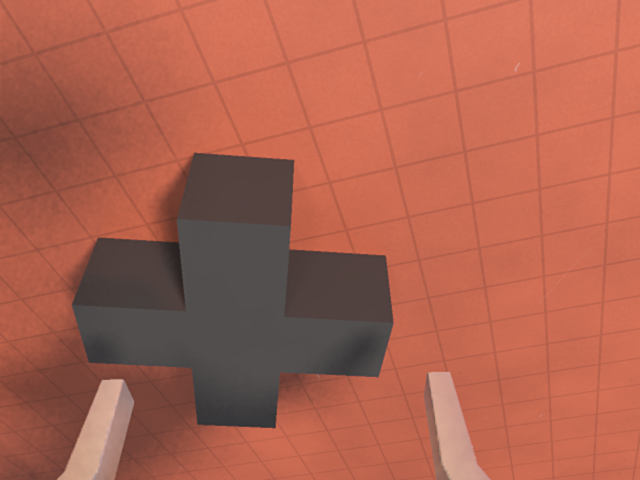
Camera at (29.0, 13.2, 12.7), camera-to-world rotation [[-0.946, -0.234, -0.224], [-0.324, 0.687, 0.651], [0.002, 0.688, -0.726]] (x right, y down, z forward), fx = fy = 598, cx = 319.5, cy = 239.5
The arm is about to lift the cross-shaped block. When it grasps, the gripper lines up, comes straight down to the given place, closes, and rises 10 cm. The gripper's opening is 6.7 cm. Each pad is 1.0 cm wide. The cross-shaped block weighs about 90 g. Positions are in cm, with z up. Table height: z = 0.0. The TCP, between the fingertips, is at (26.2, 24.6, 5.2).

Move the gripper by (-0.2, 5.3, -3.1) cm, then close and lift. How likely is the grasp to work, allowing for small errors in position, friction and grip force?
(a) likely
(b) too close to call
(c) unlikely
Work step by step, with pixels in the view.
Open fingertips: (137, 394) and (344, 389)
Their height above the table: 2.1 cm
Way in: clear.
The fingers overlap it by 0.4 cm from their tips.
Width at the pads: 2.6 cm
Once gripped, the pads press on it about 5° from head-on.
Weight: about 90 g
Center of mass: (240, 308), 3.2 cm horizontally from the middle of where it's gripped
The pads can hold that.
Answer: a
